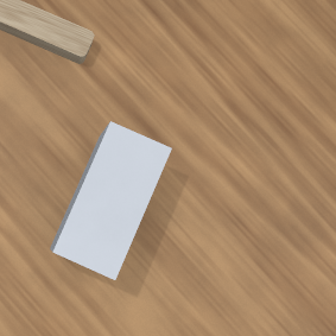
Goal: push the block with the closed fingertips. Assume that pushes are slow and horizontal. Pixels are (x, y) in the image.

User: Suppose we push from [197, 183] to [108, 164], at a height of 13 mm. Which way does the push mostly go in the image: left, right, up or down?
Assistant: left

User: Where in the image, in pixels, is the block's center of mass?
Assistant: [106, 201]

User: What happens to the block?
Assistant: It slides, and turns counterclockwise by about 40° (seen from above).
